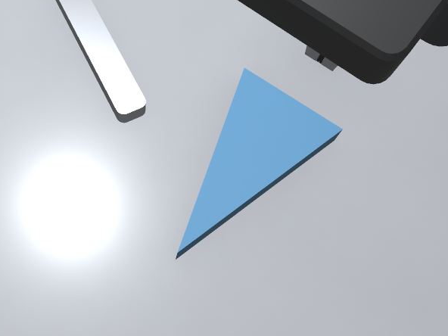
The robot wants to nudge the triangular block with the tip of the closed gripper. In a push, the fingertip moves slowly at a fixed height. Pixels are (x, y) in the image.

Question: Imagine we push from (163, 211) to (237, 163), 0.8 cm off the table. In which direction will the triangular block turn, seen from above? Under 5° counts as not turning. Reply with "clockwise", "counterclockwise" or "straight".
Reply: counterclockwise
